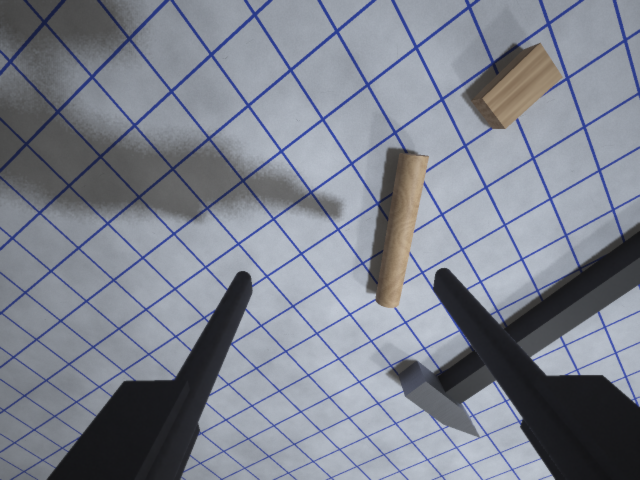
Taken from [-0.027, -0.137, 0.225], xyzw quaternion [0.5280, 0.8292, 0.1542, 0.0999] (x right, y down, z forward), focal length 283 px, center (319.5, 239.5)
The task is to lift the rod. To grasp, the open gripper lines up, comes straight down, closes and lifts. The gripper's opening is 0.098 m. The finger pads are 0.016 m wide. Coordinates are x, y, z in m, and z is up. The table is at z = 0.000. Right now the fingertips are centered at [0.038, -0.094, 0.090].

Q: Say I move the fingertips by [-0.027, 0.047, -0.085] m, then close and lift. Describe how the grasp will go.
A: It's held firmly, and lifts cleanly.

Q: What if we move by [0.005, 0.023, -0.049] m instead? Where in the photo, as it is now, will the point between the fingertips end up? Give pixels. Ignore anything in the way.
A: [363, 265]

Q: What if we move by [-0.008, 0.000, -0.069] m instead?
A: [340, 228]

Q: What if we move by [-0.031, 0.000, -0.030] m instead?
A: [362, 215]

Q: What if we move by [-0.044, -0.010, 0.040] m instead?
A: [379, 229]

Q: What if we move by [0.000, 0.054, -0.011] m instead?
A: [420, 306]

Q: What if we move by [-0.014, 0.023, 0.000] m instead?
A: [391, 277]

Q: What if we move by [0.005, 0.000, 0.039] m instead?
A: [344, 337]

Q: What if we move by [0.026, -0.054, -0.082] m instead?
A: [261, 232]
